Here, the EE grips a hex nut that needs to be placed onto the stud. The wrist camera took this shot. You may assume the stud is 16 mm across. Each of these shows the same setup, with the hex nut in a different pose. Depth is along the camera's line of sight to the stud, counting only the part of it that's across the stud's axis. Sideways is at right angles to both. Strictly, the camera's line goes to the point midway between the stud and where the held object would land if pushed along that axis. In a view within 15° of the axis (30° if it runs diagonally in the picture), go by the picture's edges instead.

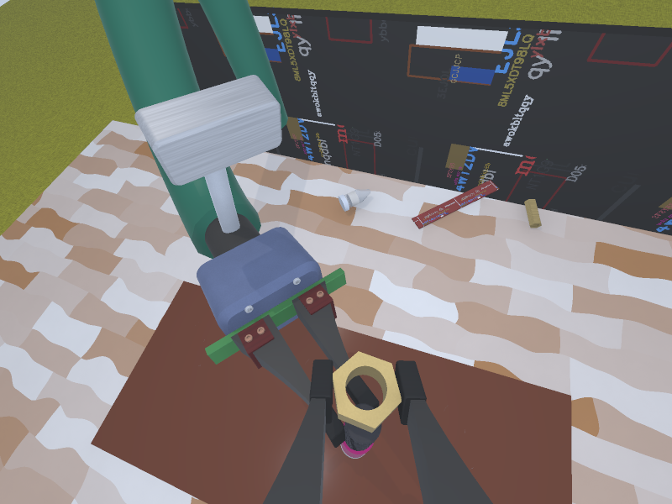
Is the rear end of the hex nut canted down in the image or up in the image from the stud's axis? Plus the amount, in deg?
up, 0.5 degrees
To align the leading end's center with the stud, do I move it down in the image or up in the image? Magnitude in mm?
down, 10.6 mm
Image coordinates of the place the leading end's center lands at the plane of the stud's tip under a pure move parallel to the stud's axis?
(363, 396)
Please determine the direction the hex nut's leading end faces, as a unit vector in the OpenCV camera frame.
[0.01, 0.60, 0.80]

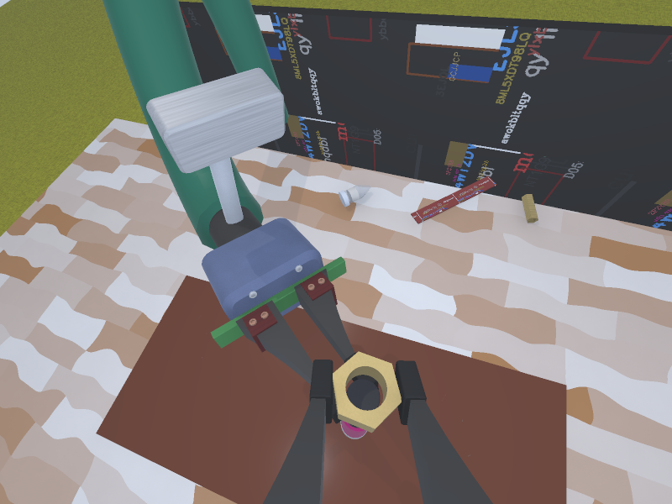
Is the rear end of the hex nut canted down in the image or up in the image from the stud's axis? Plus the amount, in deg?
0.0 degrees
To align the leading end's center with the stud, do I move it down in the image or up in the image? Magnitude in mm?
0.0 mm
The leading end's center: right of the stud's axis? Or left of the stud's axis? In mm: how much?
0.0 mm
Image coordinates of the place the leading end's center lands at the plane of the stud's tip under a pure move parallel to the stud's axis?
(363, 396)
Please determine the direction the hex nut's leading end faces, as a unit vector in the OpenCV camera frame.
[0.00, 0.59, 0.81]

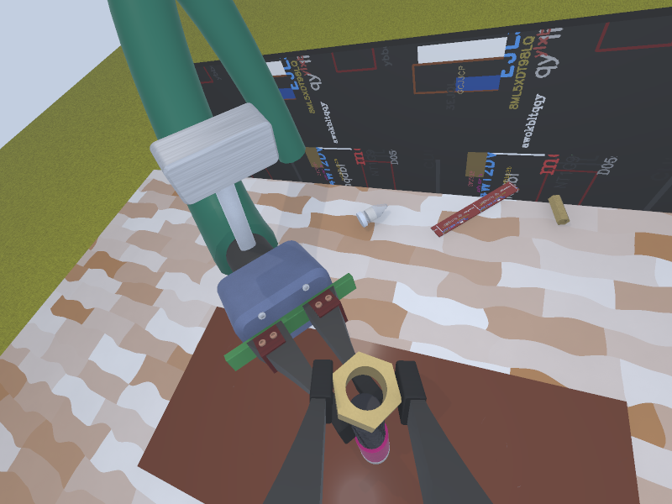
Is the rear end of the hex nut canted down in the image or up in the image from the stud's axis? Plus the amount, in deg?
down, 4.9 degrees
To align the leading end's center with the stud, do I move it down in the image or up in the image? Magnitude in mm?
down, 6.2 mm
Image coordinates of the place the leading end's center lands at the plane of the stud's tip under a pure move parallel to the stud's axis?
(364, 396)
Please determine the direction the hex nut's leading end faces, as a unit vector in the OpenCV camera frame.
[0.00, 0.59, 0.81]

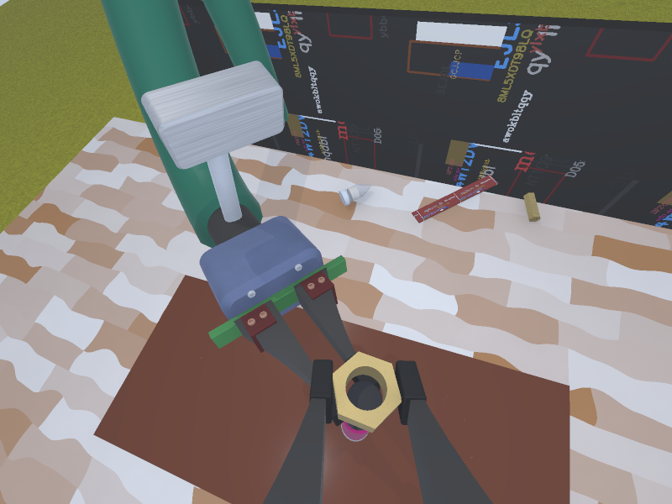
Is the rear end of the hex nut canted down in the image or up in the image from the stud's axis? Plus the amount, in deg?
0.0 degrees
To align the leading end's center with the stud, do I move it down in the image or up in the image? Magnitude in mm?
down, 1.6 mm
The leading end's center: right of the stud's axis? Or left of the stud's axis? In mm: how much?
left, 0.3 mm
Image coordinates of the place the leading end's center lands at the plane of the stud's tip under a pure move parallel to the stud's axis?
(363, 394)
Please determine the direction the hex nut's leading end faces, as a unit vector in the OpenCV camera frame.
[0.00, 0.59, 0.81]

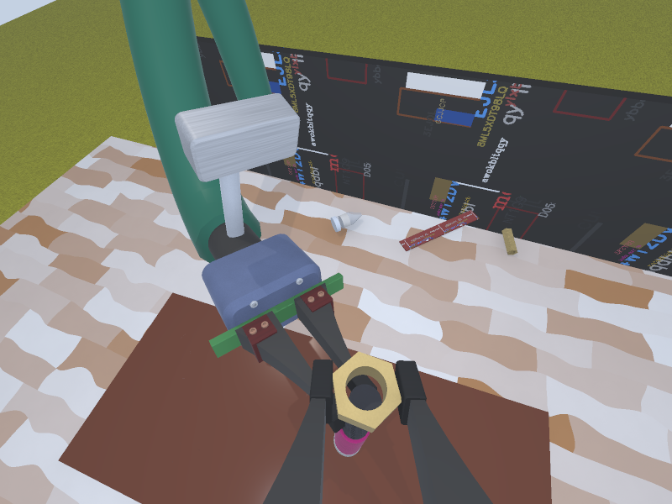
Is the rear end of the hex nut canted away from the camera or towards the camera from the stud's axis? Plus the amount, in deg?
towards, 7.0 degrees
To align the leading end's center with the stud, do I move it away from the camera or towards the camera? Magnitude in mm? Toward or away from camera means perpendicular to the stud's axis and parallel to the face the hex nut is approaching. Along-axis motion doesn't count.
away, 1.1 mm
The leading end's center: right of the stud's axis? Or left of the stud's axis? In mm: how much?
left, 1.9 mm
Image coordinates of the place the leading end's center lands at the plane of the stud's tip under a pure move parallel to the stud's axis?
(361, 401)
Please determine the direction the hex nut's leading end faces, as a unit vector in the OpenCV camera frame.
[0.00, 0.59, 0.81]

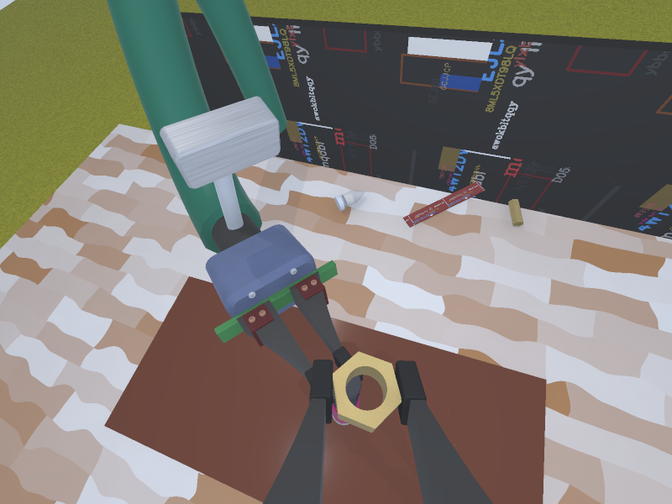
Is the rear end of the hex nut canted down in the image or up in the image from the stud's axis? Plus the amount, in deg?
0.0 degrees
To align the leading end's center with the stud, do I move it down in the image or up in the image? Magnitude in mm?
up, 10.4 mm
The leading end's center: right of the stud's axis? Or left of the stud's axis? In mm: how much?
right, 6.7 mm
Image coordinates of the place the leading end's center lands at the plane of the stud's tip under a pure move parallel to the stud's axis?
(360, 404)
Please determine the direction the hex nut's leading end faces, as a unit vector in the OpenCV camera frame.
[0.00, 0.59, 0.81]

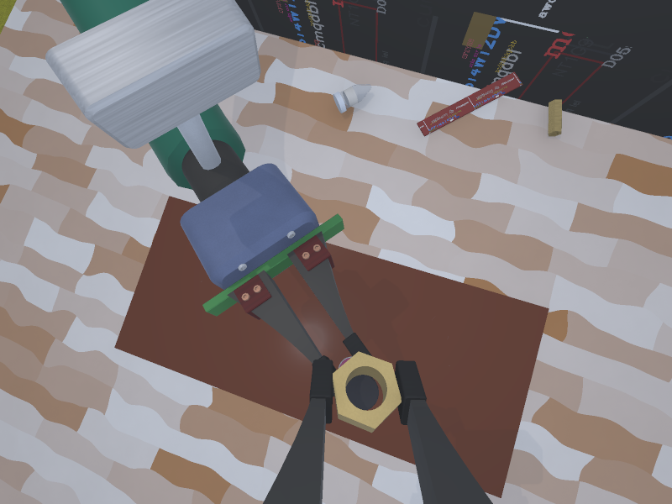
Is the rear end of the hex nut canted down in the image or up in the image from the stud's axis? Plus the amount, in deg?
up, 21.3 degrees
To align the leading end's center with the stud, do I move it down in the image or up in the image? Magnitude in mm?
0.0 mm
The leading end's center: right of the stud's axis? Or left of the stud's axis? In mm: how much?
right, 0.2 mm
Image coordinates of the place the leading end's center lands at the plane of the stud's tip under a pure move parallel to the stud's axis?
(362, 392)
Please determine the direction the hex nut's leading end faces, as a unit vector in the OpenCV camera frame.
[0.00, 0.59, 0.81]

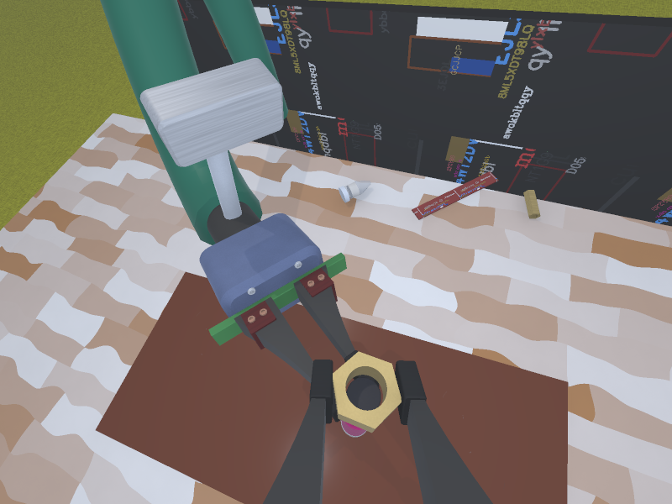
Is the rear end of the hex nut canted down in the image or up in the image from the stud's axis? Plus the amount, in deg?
up, 0.7 degrees
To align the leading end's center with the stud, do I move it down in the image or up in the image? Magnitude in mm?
down, 0.1 mm
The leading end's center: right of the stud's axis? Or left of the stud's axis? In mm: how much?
0.0 mm
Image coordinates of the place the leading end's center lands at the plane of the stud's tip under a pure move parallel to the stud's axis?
(363, 394)
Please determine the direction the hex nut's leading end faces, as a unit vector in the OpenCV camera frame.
[0.00, 0.59, 0.81]
